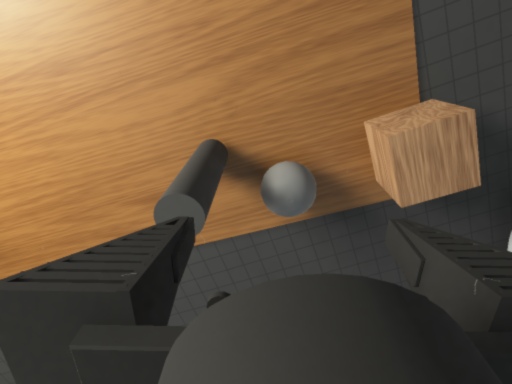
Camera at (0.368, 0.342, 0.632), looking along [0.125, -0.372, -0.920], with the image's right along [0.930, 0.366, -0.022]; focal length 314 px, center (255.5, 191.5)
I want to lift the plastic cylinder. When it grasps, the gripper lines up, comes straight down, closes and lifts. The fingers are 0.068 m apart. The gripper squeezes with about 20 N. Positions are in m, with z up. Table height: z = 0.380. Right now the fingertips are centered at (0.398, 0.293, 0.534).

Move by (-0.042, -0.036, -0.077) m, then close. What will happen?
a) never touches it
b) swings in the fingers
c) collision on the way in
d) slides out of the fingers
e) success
e
